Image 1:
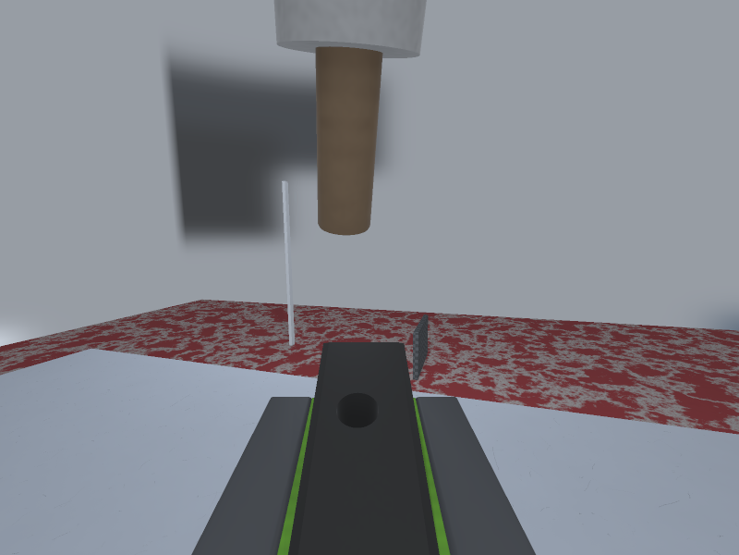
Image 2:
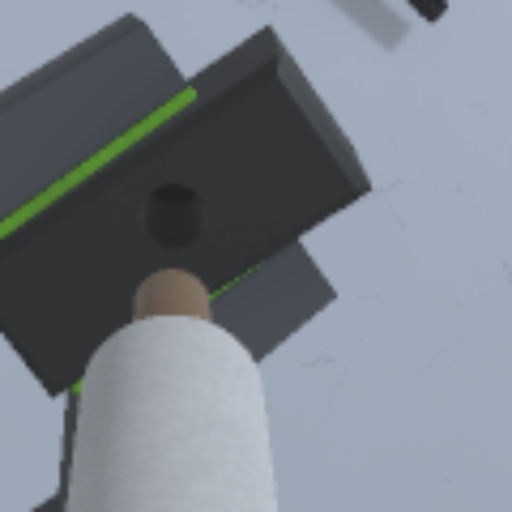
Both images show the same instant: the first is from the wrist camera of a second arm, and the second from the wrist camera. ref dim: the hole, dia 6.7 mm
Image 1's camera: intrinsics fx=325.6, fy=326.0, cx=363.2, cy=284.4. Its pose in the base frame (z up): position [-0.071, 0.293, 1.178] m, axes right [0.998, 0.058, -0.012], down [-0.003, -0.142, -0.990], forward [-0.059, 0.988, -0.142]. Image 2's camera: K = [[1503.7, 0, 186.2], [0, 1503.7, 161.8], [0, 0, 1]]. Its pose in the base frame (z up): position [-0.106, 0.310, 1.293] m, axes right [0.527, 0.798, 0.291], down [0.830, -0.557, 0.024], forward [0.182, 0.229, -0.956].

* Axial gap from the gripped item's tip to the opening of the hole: 29.5 mm
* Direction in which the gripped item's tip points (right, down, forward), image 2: [-0.01, -0.31, 0.95]
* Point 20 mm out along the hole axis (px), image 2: [172, 283]
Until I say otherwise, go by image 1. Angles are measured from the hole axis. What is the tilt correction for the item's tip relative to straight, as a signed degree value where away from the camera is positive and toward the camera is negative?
-2°
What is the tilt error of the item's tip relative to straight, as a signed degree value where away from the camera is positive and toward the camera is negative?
+2°
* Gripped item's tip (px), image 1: [344, 225]
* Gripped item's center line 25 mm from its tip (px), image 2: [171, 461]
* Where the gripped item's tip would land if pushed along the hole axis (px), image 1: [349, 404]
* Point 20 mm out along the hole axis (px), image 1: [356, 300]
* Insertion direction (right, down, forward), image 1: [0.00, 0.87, 0.49]
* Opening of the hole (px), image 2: [173, 216]
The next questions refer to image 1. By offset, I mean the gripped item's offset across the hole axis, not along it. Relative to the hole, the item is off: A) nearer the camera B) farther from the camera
B
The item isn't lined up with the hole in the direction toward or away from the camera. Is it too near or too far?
Too far
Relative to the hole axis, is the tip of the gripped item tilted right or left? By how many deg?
Left, 3°
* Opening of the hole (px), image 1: [357, 409]
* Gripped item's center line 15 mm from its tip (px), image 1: [348, 69]
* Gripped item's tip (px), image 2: [171, 302]
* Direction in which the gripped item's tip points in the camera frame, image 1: [-0.06, 0.85, 0.52]
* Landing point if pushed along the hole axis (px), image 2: [173, 201]
